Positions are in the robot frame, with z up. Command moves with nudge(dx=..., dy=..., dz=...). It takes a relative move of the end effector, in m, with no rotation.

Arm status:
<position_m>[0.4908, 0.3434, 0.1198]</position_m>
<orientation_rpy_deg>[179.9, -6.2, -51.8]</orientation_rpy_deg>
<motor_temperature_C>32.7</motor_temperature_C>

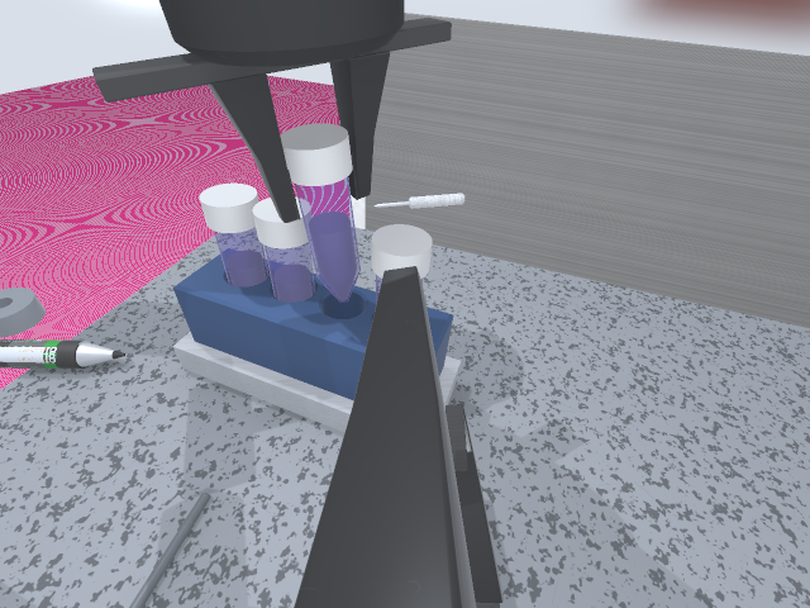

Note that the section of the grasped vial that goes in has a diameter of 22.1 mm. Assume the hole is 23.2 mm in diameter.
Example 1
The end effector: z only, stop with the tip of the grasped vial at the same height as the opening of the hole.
nudge(dx=0.0000, dy=0.0000, dz=-0.0015)
